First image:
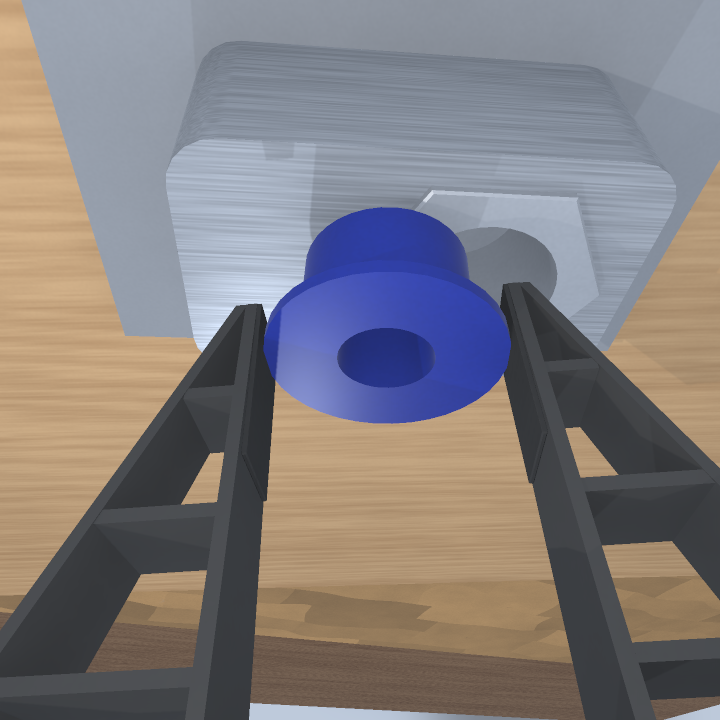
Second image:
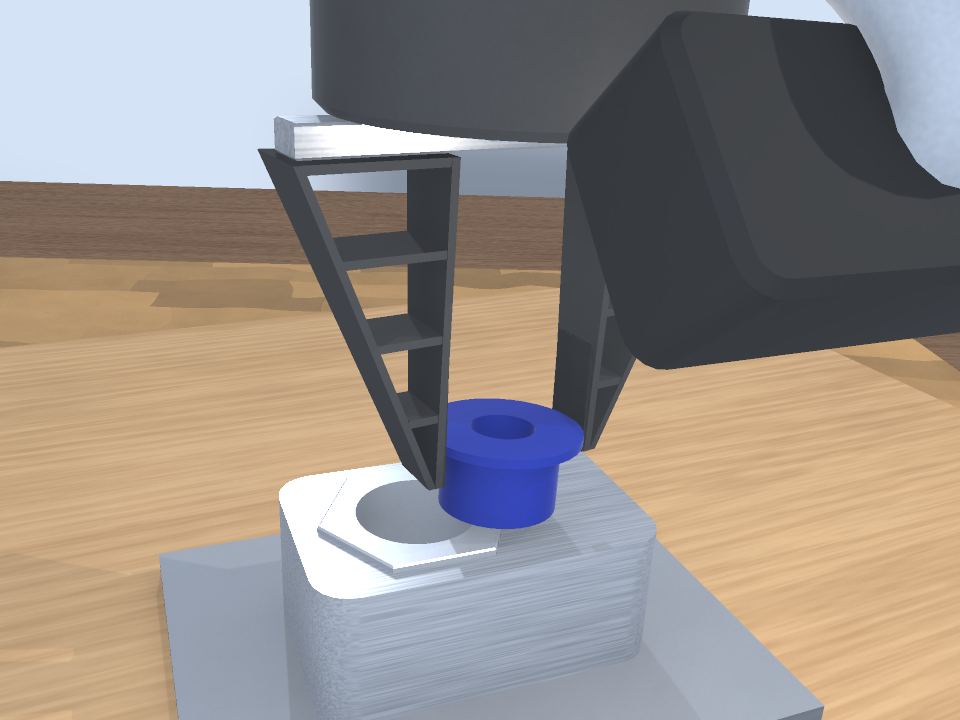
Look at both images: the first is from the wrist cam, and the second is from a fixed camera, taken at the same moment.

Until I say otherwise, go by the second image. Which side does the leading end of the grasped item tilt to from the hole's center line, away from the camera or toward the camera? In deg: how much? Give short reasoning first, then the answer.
If it were straight, the grasped item would be seen about 60° from end-on
It's seen about 64° from end-on
Its tail end leans 64 - 60 = 4° away from the camera, so its leading end points toward the camera
Final answer: Toward, 4°
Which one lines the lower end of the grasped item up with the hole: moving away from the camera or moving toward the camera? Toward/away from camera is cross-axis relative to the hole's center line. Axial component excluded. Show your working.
The second image: leading end at (496, 500), hole at (416, 510)
The first image: leading end at (386, 272), hole at (477, 290)
Let g be the gap along the axis, d the offset away from the second image's camera, and s the offset to the right in the second image
s ≈ 17.5 mm
In the second image it looks 2.2 mm out along the axis: 0.86 g + 0.52 d - 0.03 s = 2.2
In the first image it looks -13.3 mm across the axis (right is positive): -0.68 d - 0.73 s = -13.3
Solving: g = 2.7 mm, d = 0.8 mm
Final answer: Toward
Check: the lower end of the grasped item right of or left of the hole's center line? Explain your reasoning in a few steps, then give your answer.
Leading end at (496, 500), hole at (416, 510)
Gap along the axis ≈ 2.6 mm
Pushed straight in, it lands at (495, 511)
Its miss has a component of 79.1 px right
Scale that way ≈ 4.52 px/mm
Offset = 79.1 / 4.52 = 17.5 mm
Final answer: Right
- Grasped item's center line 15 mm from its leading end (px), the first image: (386, 345)
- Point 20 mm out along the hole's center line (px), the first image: (497, 381)
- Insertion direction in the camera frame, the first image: [-0.03, -0.76, 0.65]
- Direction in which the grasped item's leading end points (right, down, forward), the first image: [0.03, -0.80, 0.61]
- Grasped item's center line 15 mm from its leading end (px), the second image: (501, 438)
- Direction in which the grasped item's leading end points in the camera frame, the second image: [-0.07, 0.95, 0.30]
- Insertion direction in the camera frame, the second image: [-0.04, 0.93, 0.37]
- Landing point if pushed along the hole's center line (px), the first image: (385, 261)
